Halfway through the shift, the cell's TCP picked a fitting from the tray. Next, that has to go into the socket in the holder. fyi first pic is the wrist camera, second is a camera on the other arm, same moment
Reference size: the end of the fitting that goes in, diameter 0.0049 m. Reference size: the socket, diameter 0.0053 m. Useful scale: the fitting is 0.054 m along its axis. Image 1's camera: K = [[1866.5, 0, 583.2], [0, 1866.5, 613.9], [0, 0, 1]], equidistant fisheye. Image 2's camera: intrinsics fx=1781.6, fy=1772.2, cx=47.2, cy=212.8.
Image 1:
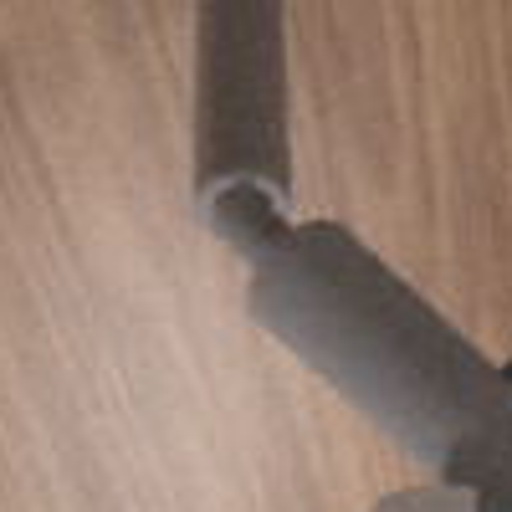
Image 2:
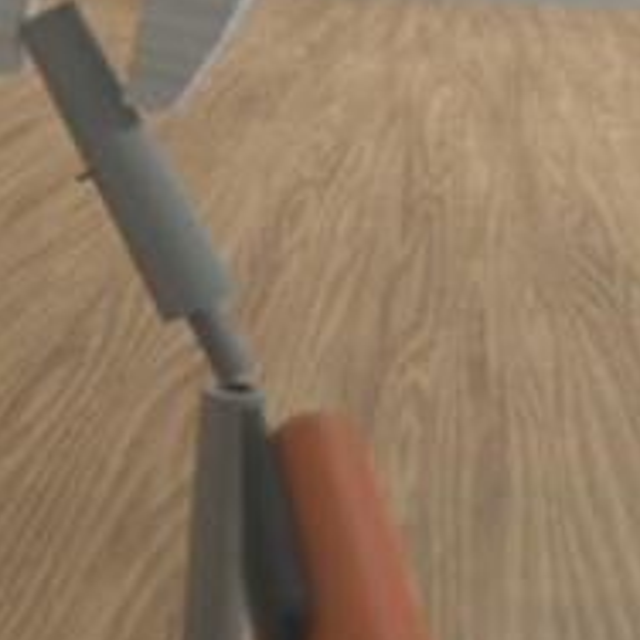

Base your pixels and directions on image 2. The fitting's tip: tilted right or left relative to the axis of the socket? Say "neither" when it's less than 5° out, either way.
Right
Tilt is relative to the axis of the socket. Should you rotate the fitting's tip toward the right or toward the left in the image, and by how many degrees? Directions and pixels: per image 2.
Toward the left, 32.0°
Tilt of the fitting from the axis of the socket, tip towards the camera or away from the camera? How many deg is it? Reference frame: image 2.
Towards, 6.3°
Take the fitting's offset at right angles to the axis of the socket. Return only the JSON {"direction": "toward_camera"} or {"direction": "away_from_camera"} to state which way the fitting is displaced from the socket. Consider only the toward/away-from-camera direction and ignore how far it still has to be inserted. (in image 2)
{"direction": "toward_camera"}
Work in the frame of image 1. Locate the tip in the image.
(232, 212)
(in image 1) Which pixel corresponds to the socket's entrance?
(242, 210)
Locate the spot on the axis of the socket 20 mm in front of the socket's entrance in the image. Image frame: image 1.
(247, 378)
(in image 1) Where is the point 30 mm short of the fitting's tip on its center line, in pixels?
(449, 409)
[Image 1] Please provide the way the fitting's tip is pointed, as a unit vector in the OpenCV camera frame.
[-0.65, -0.62, 0.44]
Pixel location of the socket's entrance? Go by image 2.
(233, 387)
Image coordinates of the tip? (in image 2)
(236, 374)
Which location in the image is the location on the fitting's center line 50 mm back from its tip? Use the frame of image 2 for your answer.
(58, 37)
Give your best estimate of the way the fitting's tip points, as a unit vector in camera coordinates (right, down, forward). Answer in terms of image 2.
[0.47, 0.88, 0.03]
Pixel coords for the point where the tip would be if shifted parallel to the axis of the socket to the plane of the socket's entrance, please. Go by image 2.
(234, 392)
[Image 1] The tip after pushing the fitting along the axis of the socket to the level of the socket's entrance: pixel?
(232, 192)
